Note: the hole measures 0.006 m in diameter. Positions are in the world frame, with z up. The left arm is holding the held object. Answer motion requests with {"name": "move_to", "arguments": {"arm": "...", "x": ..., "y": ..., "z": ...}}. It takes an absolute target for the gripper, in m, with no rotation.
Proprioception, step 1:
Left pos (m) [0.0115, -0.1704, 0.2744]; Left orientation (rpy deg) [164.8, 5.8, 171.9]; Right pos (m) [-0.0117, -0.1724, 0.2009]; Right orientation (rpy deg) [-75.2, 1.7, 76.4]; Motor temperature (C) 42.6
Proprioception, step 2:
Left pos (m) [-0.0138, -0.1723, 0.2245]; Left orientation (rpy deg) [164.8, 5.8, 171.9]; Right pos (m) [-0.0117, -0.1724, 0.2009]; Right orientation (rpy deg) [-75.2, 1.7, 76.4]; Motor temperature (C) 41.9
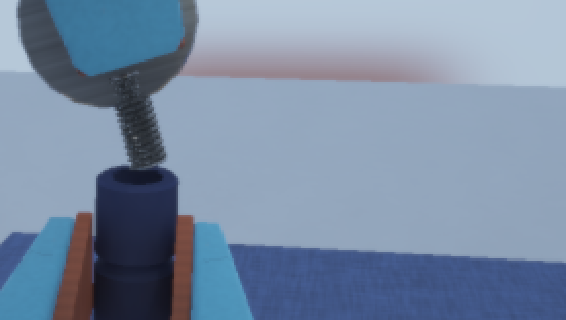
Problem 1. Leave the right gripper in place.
{"name": "move_to", "arguments": {"arm": "right", "x": -0.0117, "y": -0.1724, "z": 0.2009}}
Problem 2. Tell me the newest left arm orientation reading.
[164.8, 5.8, 171.9]
